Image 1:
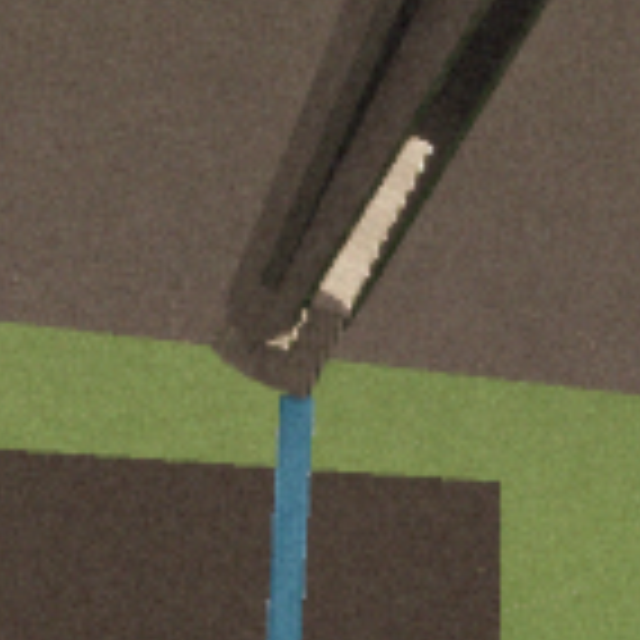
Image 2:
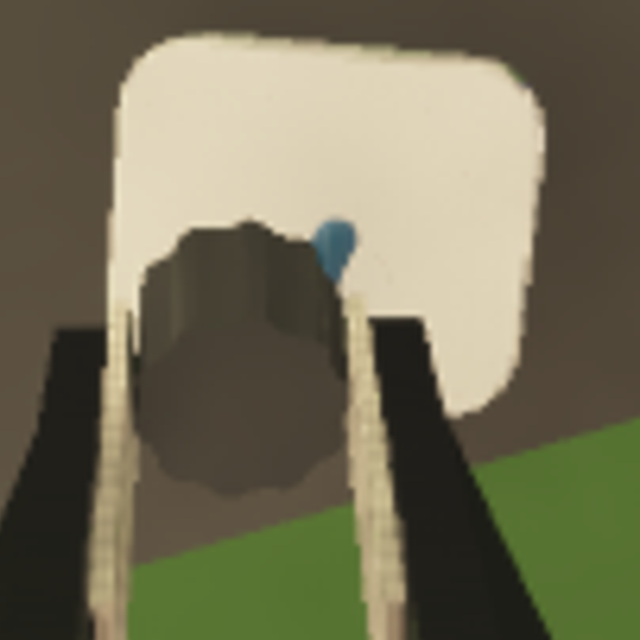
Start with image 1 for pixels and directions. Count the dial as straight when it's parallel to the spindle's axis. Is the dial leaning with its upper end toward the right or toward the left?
Its upper end is leaning toward the right.
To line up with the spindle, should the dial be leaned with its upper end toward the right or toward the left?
Its upper end should be leaned toward the left.
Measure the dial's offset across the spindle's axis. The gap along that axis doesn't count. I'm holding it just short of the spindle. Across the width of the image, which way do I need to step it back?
To the right.
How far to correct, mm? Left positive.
-5.9 mm
